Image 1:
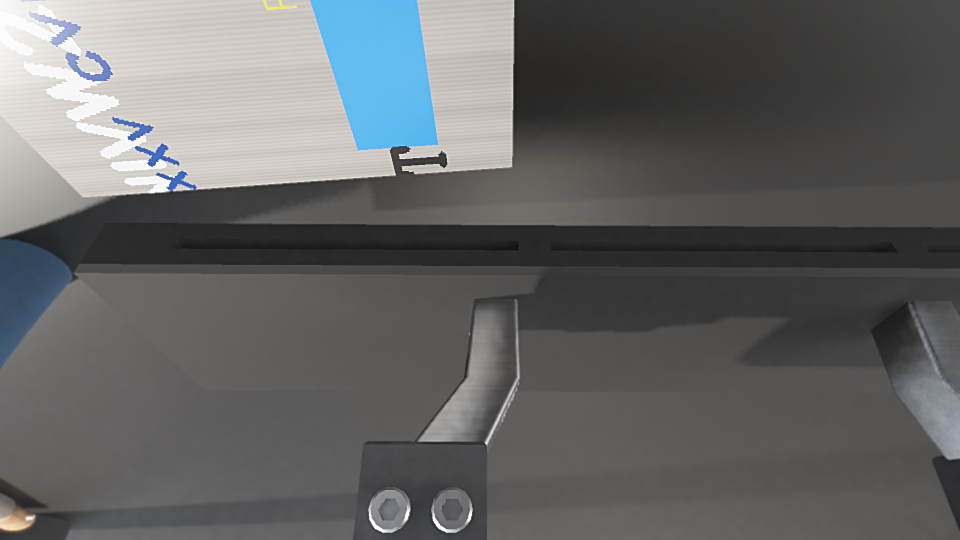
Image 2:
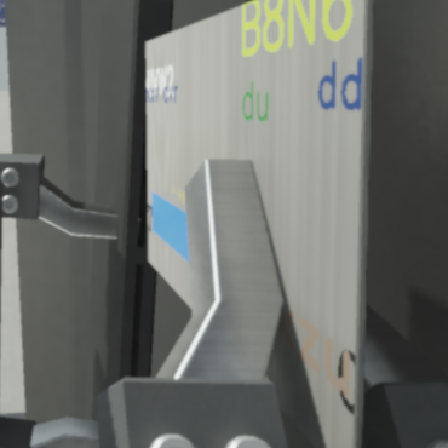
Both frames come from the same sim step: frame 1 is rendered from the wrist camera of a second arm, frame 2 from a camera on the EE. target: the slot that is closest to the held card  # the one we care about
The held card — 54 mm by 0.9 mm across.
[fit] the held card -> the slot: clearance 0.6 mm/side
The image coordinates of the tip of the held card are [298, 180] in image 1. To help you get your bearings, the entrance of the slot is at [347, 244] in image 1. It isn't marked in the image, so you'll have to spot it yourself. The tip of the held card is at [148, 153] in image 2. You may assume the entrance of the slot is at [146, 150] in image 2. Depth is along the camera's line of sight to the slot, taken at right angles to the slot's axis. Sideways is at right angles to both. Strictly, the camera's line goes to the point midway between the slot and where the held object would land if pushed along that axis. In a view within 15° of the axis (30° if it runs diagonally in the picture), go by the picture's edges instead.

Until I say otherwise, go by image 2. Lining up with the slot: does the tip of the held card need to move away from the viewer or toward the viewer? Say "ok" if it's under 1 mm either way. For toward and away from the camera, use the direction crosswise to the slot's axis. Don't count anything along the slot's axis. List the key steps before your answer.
Image 2: leading end at [148, 153], slot at [146, 150]
Image 1: leading end at [298, 180], slot at [347, 244]
Let g be the gap along the axis, d the offset away from image 2's camera, and s the offset downward in image 2
s ≈ 0.3 mm
In image 2 it looks 0.8 mm out along the axis: 0.29 g + 0.96 d = 0.8
In image 1 it looks 9.4 mm out along the axis: 0.67 g + 0.47 d - 0.57 s = 9.4
Solving: g = 17.4 mm, d = -4.4 mm
Answer: away

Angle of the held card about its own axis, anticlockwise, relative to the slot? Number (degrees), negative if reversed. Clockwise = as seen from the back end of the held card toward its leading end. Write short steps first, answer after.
Across its leading end, its midline runs from [147, 47] to [149, 255]
Matched to the slot, that would run from [153, 47] to [144, 255]
So it's rolled about 3° anticlockwise
Answer: 3

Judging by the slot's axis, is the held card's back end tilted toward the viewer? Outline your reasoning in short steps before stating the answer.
If it were straight, the held card would be seen about 17° from end-on
It's seen about 15° from end-on
Its back end leans 17 - 15 = 2° toward the viewer, so its leading end points away from the viewer
Answer: yes

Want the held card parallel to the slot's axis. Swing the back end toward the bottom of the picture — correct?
yes

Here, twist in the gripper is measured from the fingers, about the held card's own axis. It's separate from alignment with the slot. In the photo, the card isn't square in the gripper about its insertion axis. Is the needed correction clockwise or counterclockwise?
Clockwise

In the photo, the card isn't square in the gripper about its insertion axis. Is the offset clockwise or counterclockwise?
Counterclockwise
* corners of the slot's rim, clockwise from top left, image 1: [178, 238], [517, 240], [518, 250], [173, 248]
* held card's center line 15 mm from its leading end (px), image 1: [245, 71]
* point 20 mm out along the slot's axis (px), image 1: [313, 143]
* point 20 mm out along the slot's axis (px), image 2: [168, 162]
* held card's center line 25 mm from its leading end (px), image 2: [179, 165]
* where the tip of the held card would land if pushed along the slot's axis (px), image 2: [132, 144]
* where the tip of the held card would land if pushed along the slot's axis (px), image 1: [331, 264]
